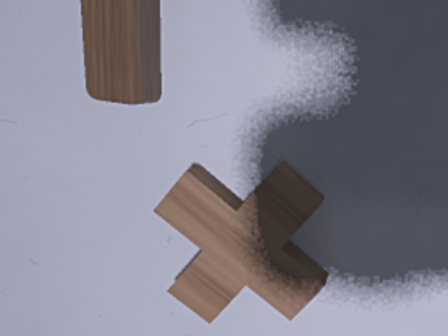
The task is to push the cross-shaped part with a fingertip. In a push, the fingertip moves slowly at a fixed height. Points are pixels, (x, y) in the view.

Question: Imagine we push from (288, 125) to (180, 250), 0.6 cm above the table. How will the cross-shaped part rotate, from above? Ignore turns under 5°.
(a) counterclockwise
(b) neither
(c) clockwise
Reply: a
